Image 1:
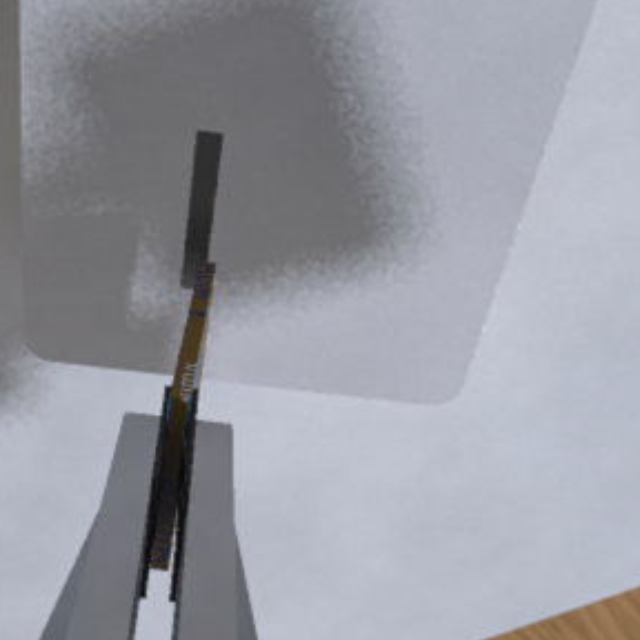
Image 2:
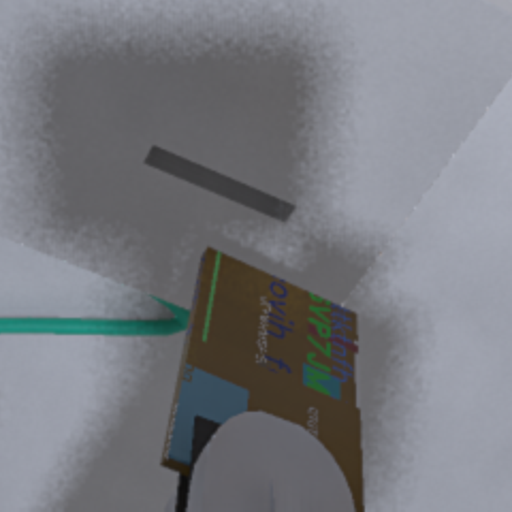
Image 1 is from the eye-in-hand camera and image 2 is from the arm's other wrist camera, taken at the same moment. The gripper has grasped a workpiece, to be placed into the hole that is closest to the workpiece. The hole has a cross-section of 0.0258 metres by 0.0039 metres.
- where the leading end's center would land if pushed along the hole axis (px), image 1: [205, 272]
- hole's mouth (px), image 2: [220, 184]
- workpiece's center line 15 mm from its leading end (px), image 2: [273, 371]
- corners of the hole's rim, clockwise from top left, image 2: [153, 144], [296, 206], [285, 223], [142, 162]
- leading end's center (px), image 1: [198, 339]
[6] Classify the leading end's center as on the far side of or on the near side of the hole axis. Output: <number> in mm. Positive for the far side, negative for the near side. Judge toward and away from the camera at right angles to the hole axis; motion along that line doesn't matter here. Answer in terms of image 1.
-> 9.6
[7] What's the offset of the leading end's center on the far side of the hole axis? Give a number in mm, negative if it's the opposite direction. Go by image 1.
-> 9.6
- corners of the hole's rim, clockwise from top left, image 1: [196, 129], [224, 133], [204, 290], [179, 287]
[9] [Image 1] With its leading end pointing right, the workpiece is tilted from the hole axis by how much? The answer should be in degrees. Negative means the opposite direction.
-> 3
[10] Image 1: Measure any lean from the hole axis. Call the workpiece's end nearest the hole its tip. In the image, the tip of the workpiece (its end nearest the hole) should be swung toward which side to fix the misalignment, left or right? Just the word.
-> left
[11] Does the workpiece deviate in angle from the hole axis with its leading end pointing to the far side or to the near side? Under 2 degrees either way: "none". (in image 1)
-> far side
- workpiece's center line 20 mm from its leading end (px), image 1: [181, 424]
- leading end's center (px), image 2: [280, 283]
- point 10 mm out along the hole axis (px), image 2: [217, 225]
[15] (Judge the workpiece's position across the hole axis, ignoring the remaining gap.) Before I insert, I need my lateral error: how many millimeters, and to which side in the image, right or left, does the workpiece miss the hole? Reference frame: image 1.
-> 1.6 mm, right
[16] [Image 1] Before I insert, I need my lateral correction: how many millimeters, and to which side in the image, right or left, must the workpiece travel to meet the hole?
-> 1.6 mm, left
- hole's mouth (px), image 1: [200, 214]
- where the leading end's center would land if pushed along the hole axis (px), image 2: [278, 199]
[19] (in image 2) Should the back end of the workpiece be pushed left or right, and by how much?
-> Right, 4°
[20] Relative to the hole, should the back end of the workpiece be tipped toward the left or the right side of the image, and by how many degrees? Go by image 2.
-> Toward the right side, 4 degrees
